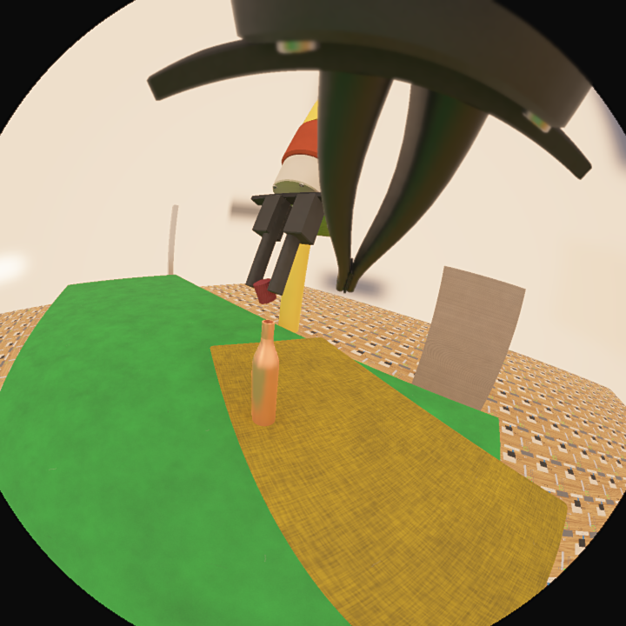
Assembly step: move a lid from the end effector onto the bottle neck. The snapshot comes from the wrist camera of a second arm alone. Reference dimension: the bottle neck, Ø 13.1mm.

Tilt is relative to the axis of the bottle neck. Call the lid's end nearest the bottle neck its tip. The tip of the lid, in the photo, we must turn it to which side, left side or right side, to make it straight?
left
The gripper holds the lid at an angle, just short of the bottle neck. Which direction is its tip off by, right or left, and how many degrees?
Right, 22.0 degrees
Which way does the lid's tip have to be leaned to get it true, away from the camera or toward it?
Toward
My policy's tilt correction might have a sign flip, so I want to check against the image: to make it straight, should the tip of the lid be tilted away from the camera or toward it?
The tip should be tilted toward the camera.
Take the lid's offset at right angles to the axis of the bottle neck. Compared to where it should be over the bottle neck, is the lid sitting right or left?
left
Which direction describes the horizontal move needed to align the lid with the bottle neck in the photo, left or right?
Right
